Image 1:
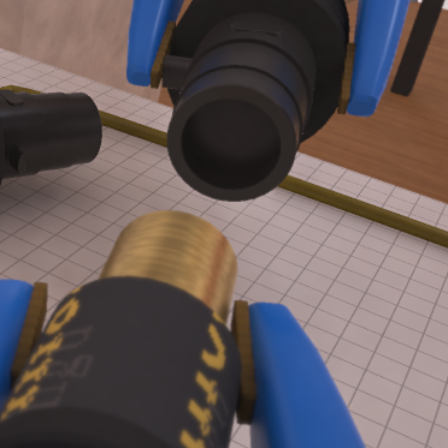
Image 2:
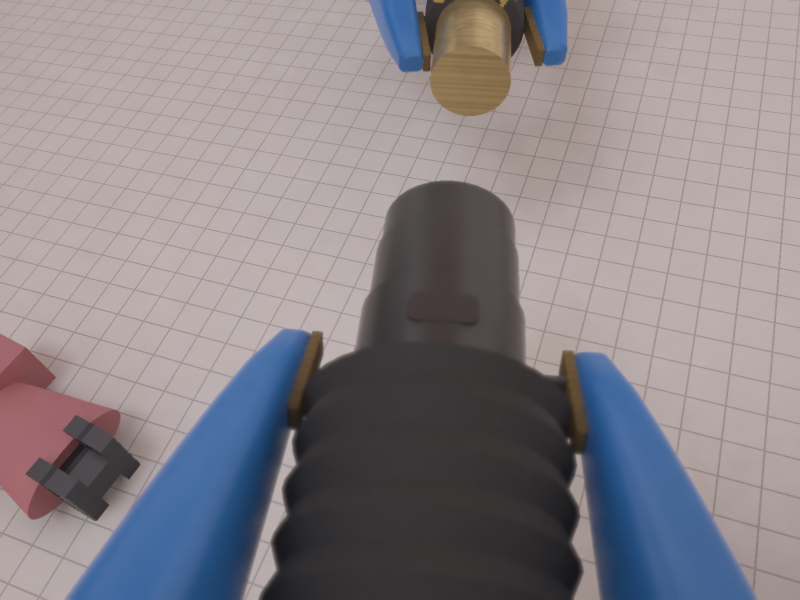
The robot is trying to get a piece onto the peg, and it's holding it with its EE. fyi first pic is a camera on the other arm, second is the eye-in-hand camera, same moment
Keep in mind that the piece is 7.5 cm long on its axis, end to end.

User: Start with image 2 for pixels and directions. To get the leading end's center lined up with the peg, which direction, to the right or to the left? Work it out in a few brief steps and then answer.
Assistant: Leading end at (449, 228), peg at (470, 82)
Gap along the axis ≈ 46.1 mm
Pushed straight on, it lands at (459, 85)
Its miss has a component of 10.0 px to the left
Scale that way ≈ 4.35 px/mm
Offset = 10.0 / 4.35 = 2.3 mm
=> right
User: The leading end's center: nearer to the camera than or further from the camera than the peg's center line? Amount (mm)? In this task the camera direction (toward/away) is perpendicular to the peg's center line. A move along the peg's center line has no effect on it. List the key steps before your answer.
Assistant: Image 2: leading end at (449, 228), peg at (470, 82)
Image 1: leading end at (230, 145), peg at (174, 265)
Let g be the gap along the axis, d the offset away from image 2's camera, and s the offset to the right in image 2
s ≈ -2.3 mm
In image 2 it looks 26.7 mm out along the axis: 0.56 g + 0.83 d + 0.01 s = 26.7
In image 1 it looks 25.3 mm out along the axis: 0.56 g - 0.82 d - 0.15 s = 25.3
Solving: g = 46.1 mm, d = 1.1 mm
=> further, 1.1 mm
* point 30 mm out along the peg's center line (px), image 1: (205, 175)
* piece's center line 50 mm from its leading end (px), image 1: (257, 59)
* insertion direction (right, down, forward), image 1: [-0.27, 0.50, -0.83]
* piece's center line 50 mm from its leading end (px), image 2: (431, 472)
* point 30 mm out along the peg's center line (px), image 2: (465, 169)
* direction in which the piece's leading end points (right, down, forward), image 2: [0.10, -0.78, 0.62]
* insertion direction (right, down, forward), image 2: [0.10, -0.78, 0.62]
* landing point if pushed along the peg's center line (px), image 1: (188, 274)
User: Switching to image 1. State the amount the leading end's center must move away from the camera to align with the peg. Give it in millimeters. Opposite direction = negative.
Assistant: -0.6
